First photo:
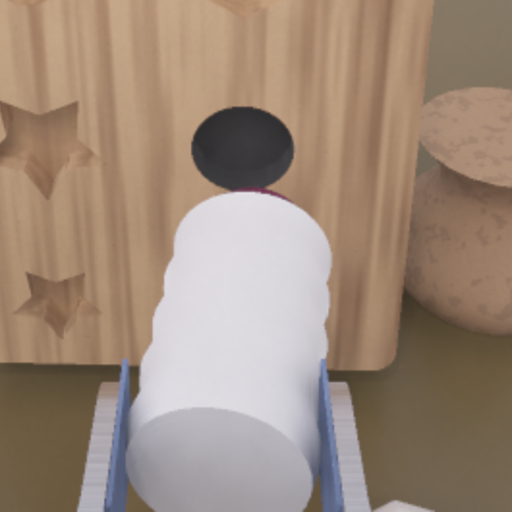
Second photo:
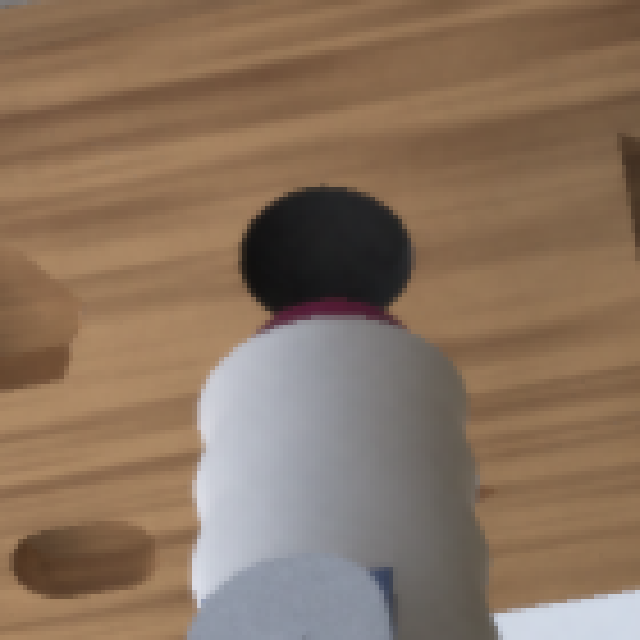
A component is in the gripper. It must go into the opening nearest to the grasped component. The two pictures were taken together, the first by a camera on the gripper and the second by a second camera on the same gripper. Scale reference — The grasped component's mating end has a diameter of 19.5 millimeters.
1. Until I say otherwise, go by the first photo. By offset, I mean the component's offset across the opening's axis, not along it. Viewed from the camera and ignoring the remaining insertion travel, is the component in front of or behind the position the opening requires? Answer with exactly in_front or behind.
behind
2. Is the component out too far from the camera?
Yes
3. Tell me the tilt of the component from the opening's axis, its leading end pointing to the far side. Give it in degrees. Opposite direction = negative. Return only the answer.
0
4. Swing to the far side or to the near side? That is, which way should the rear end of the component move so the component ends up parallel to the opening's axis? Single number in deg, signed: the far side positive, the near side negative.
0
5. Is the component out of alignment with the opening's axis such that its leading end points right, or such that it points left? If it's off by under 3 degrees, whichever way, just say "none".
right
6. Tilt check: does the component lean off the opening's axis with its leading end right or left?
right
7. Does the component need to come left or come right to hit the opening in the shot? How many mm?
Left, 3 mm
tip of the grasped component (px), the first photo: (256, 229)
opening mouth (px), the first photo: (242, 150)
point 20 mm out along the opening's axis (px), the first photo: (241, 216)
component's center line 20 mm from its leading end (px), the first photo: (243, 313)
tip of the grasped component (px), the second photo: (331, 365)
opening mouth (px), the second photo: (326, 259)
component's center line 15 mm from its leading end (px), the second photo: (336, 480)
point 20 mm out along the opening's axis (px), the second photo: (326, 372)
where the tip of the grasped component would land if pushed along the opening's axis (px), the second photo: (330, 239)
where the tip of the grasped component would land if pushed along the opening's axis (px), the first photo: (255, 154)
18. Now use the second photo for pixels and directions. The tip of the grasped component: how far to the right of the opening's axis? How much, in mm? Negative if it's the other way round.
1
